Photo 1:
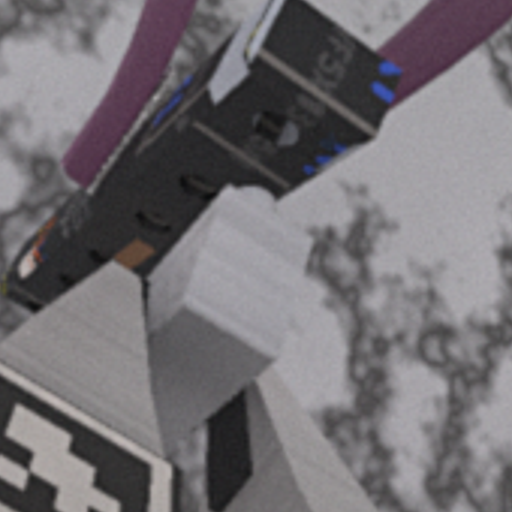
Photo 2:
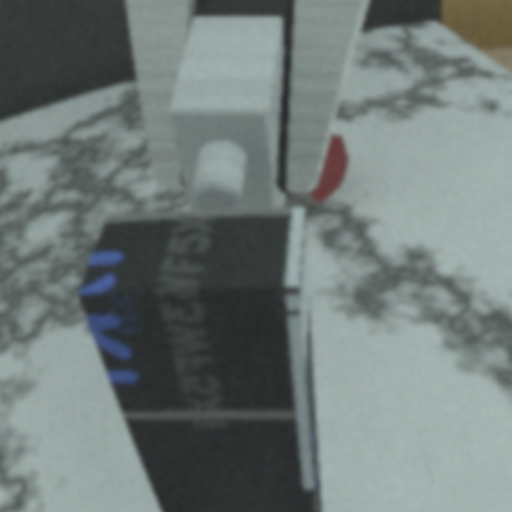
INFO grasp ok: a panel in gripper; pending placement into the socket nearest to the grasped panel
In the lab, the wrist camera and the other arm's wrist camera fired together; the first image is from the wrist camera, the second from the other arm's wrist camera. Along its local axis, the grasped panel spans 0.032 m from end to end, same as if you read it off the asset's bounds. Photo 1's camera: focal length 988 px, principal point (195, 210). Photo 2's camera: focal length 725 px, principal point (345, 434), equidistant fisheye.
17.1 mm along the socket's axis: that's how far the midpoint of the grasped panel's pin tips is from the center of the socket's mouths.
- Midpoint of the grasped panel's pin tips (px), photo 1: (210, 251)
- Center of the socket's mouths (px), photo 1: (233, 161)
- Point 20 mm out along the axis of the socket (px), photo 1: (185, 258)
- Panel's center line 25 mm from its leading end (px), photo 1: (162, 372)
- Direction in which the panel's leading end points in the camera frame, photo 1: [0.28, -0.65, 0.71]
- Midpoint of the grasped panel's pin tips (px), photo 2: (224, 255)
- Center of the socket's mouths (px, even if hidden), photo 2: (230, 337)
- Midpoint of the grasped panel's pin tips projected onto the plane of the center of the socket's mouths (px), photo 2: (210, 333)
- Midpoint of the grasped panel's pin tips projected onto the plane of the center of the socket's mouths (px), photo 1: (249, 168)
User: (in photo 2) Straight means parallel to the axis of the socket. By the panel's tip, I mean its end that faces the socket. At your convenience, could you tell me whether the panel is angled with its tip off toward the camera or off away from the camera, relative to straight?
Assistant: Away
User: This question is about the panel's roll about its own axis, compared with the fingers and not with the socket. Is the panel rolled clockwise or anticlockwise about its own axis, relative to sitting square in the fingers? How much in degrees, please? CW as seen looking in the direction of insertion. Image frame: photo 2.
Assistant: Anticlockwise, 1 degree
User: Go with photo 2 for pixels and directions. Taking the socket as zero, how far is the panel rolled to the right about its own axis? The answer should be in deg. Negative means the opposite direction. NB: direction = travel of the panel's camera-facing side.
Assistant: 4
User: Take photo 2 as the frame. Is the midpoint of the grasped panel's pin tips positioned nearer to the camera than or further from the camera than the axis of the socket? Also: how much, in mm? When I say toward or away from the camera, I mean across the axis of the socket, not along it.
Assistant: Nearer, 0.3 mm
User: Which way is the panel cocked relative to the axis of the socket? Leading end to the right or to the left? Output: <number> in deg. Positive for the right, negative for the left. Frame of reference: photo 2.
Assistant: 2
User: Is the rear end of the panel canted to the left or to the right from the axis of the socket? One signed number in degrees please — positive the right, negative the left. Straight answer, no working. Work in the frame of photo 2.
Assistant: -2
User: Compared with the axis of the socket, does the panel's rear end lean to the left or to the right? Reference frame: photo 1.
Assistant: Right
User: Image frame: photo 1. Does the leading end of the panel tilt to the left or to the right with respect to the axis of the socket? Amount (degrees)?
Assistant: Left, 3 degrees
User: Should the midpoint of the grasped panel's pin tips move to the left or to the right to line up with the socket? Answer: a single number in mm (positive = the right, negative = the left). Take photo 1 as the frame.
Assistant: -2.9
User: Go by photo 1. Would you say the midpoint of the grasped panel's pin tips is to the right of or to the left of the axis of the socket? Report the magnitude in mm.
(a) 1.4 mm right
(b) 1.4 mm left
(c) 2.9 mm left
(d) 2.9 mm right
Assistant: d
